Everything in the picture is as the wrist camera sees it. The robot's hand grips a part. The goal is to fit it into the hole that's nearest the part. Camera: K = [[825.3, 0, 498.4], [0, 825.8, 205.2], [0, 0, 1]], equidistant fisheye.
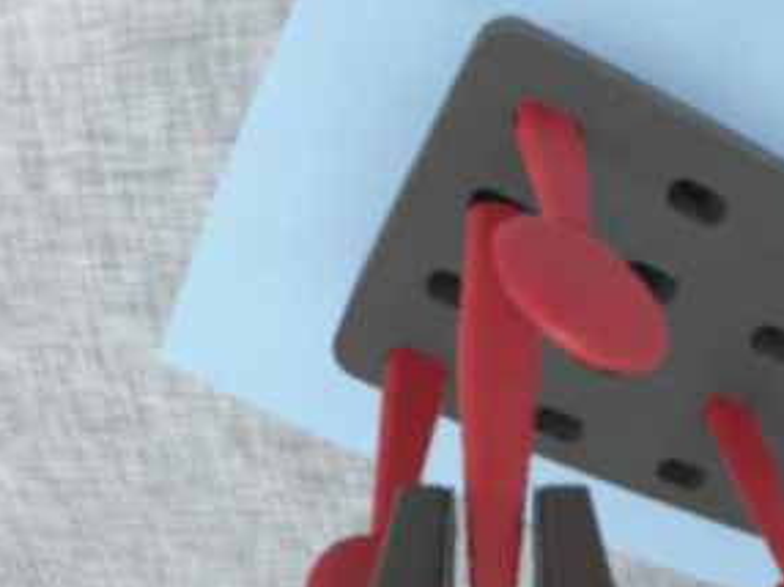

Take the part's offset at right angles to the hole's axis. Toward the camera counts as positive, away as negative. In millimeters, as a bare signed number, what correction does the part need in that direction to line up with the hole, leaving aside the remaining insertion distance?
-2.0
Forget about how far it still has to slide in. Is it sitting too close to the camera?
Yes
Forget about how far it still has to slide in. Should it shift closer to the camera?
No
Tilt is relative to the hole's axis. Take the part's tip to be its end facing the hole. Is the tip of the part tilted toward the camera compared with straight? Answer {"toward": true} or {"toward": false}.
{"toward": true}
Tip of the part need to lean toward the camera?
No
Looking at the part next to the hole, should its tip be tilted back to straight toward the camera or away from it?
Its tip should be tilted back away from the camera.
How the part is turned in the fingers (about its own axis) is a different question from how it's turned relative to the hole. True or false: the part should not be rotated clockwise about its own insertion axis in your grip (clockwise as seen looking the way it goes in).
True
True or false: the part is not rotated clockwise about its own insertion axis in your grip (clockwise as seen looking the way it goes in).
False
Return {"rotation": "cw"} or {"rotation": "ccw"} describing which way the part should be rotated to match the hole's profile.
{"rotation": "cw"}
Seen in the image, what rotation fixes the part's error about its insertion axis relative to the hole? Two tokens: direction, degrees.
clockwise 12
